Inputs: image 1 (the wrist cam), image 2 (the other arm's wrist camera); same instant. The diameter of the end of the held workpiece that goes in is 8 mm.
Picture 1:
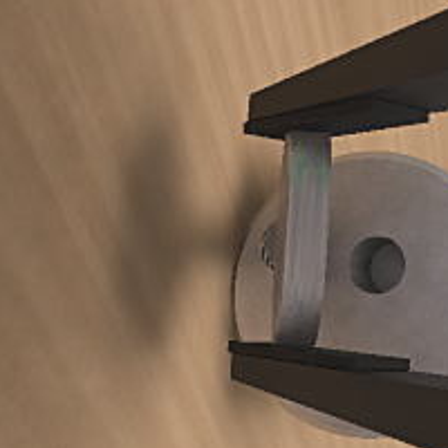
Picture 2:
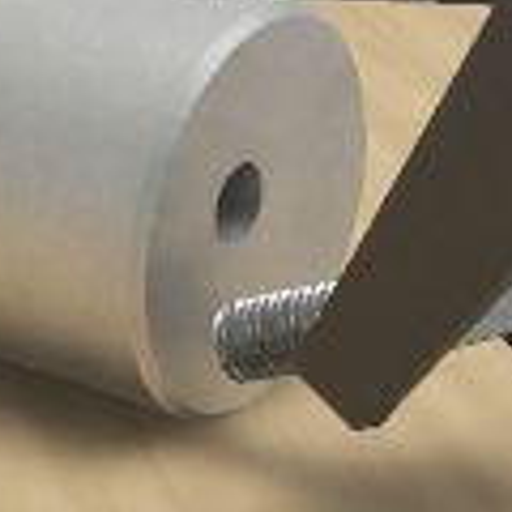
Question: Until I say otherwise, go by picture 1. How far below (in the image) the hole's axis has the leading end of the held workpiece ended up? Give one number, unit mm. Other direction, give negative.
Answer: -0.3
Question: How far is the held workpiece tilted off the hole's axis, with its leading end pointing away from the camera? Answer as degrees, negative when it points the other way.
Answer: +24
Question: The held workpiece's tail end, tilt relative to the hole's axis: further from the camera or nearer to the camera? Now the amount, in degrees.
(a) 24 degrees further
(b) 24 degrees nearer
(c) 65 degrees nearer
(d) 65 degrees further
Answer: b
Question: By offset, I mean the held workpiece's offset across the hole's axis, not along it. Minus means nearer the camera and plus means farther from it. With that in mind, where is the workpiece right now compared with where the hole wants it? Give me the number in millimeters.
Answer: +12.9 mm
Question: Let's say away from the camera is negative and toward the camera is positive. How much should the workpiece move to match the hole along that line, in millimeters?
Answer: +12.9 mm
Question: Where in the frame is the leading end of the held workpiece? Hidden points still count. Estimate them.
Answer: x=286, y=247
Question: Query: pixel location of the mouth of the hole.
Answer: x=376, y=265
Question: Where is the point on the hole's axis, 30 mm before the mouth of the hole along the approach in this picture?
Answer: x=304, y=252
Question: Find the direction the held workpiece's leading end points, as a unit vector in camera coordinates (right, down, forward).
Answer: [0.08, -0.06, 0.99]
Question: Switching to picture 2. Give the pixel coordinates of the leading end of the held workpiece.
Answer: x=234, y=343
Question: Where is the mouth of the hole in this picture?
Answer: x=239, y=204
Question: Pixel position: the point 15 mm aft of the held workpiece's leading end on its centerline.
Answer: x=368, y=318
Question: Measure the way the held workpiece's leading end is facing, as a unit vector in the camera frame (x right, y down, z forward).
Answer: [-0.78, 0.14, 0.61]
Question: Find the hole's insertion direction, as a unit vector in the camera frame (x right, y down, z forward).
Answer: [-0.81, -0.27, 0.52]
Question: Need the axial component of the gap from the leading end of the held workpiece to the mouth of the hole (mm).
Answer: 2.3
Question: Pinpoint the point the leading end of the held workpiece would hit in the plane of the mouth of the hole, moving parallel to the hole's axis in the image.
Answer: x=214, y=337
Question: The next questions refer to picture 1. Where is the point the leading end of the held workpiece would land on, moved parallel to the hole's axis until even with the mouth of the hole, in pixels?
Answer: x=292, y=248
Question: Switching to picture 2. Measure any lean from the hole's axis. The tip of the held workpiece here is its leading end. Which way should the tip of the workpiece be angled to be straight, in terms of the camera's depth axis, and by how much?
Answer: Toward the camera, 8°
